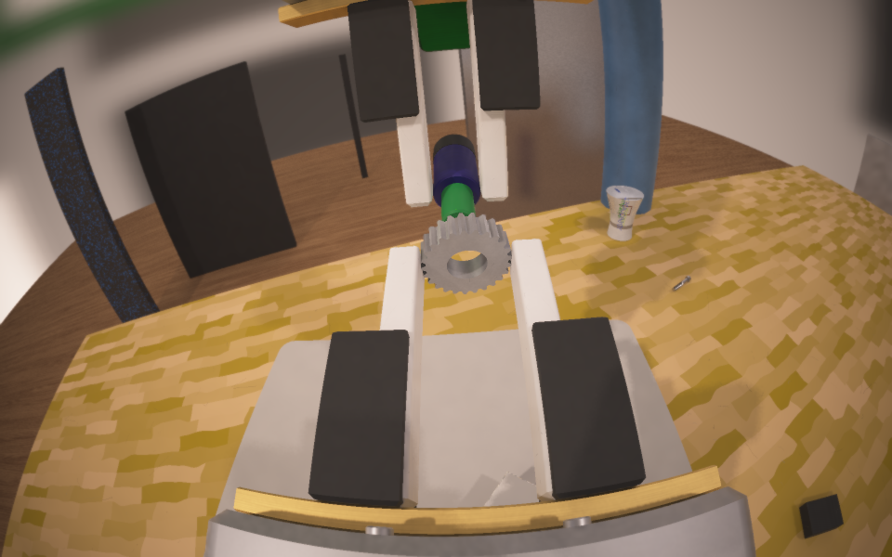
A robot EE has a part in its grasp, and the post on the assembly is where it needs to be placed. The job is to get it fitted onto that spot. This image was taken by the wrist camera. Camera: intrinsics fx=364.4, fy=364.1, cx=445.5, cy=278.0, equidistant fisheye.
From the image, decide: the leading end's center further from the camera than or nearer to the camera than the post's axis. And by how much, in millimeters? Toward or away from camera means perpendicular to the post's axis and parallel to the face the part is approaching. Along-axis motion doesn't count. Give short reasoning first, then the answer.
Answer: Leading end at (464, 247), post at (459, 224)
Gap along the axis ≈ 11.5 mm
Pushed straight on, it lands at (462, 223)
Its miss has a component of 0.5 px nearer to the camera
Scale that way ≈ 2.21 px/mm
Offset = 0.5 / 2.21 = 0.2 mm
Final answer: nearer, 0.2 mm
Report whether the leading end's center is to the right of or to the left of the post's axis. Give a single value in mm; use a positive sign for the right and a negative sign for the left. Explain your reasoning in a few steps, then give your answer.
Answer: Leading end at (464, 247), post at (459, 224)
Gap along the axis ≈ 11.5 mm
Pushed straight on, it lands at (462, 223)
Its miss has a component of 3.6 px to the right
Scale that way ≈ 2.95 px/mm
Offset = 3.6 / 2.95 = 1.2 mm
Final answer: 1.2
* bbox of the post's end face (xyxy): [443, 212, 474, 235]
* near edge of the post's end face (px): (458, 212)
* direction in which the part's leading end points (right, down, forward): [-0.07, -0.75, 0.66]
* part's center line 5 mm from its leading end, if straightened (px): (465, 258)
